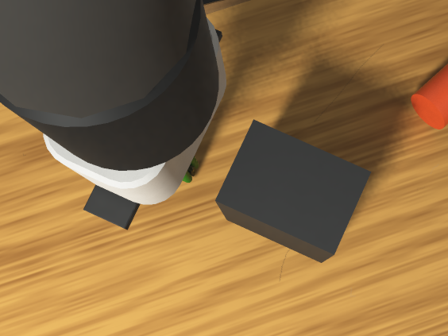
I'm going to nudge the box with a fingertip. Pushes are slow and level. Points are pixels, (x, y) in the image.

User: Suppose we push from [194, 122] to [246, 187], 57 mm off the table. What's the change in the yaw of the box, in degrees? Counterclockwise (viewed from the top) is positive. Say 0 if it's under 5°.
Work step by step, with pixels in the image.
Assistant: In the image, it goes mostly down.
The center of mass is at [290, 198]. Projected to the push's height, it's at [291, 194].
The push's line passes left of the center of mass.
Pushing down, left of the center of mass, turns it counterclockwise.
Answer: 8
